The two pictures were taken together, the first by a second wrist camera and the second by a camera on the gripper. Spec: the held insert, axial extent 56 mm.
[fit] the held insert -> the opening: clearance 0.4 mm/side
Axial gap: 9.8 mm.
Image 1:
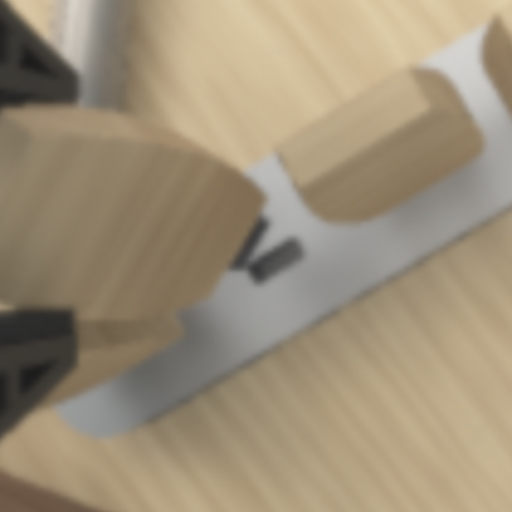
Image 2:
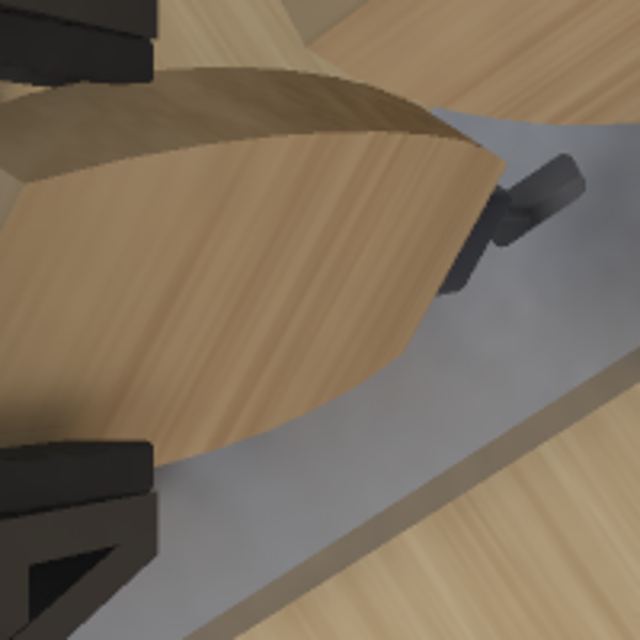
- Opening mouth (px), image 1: (275, 260)
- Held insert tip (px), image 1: (249, 242)
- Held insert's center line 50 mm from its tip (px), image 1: (22, 204)
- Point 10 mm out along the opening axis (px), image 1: (255, 260)
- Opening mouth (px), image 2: (532, 200)
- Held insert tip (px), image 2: (472, 235)
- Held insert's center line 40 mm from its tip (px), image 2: (135, 276)
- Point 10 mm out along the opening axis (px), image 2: (458, 199)
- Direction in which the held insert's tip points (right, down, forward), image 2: [0.21, -0.07, 0.97]
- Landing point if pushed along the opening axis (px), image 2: (544, 234)
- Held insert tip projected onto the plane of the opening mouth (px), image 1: (269, 243)
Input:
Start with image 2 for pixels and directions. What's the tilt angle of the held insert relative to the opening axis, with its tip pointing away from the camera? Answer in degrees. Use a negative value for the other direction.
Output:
7
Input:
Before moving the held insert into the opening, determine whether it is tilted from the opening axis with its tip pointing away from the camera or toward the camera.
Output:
Away
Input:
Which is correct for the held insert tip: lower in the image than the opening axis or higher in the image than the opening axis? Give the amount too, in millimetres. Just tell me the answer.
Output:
Lower, 2.3 mm
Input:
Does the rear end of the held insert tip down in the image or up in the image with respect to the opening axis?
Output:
Down
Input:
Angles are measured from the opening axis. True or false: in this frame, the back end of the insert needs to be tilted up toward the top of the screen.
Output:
True
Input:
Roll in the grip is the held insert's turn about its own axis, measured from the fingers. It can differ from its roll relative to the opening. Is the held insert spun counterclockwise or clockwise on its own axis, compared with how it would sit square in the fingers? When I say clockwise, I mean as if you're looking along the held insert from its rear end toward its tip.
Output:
Clockwise
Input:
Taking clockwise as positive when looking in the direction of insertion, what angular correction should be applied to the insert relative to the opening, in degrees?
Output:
27°
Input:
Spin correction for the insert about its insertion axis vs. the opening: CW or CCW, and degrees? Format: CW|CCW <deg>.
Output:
CW 27
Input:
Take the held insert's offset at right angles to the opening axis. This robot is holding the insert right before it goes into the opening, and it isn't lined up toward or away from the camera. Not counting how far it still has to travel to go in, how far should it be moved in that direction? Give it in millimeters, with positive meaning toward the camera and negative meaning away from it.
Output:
-0.9 mm
